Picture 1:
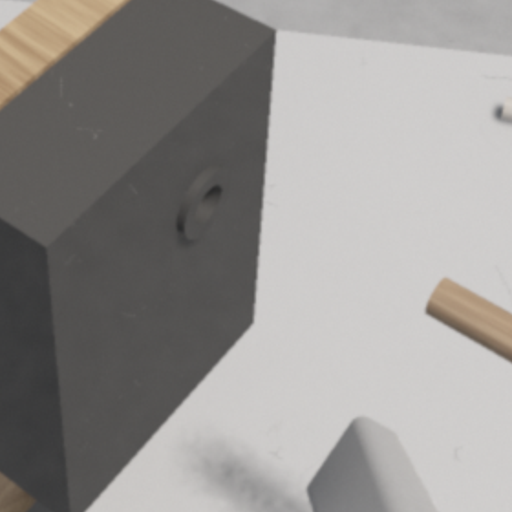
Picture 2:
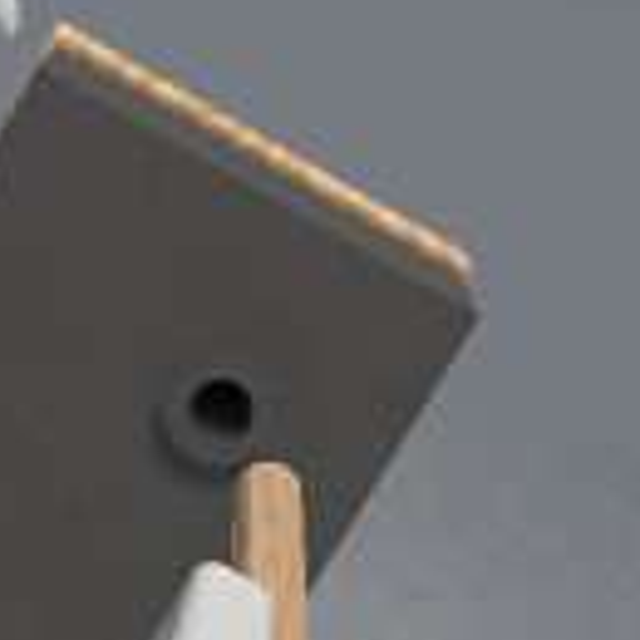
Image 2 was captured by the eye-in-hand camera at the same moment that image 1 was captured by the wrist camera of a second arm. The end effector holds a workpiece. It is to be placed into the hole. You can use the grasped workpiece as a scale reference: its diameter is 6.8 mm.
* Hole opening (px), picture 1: [208, 204]
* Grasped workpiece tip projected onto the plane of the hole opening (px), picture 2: [266, 389]
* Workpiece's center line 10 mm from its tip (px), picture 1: [493, 327]
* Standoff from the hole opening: 42.3 mm
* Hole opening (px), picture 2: [221, 410]
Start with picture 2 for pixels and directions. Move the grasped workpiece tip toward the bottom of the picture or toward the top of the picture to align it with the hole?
Down
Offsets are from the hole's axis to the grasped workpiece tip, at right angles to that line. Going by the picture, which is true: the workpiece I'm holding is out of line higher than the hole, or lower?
higher
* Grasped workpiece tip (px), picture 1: [435, 295]
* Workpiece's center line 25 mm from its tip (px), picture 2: [267, 576]
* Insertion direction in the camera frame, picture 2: [0.02, -0.21, 0.98]
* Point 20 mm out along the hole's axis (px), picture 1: [304, 260]
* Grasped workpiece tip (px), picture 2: [267, 494]
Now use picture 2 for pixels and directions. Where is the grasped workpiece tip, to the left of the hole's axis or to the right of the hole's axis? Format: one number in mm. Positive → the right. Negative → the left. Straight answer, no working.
5.5
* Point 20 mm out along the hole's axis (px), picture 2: [218, 457]
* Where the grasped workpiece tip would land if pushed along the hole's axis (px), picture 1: [220, 174]
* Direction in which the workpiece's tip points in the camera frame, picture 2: [0.02, -0.21, 0.98]
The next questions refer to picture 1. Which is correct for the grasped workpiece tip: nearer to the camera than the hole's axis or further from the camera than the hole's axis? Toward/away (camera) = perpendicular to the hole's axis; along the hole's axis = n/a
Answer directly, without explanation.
Nearer
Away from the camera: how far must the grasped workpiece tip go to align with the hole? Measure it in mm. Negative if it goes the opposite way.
2.0
